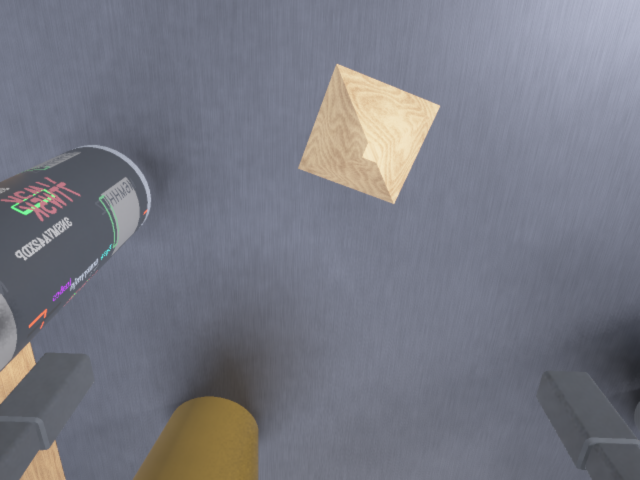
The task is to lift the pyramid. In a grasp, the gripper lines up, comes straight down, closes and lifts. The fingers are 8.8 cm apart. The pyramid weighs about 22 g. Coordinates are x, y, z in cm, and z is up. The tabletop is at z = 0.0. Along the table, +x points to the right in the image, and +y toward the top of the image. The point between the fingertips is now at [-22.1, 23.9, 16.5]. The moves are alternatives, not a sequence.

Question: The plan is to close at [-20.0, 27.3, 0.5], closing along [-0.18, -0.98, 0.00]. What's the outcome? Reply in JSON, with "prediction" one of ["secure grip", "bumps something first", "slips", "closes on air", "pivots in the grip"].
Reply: {"prediction": "bumps something first"}

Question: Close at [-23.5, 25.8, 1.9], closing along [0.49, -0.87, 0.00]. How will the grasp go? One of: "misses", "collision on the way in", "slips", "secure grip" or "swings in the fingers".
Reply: misses
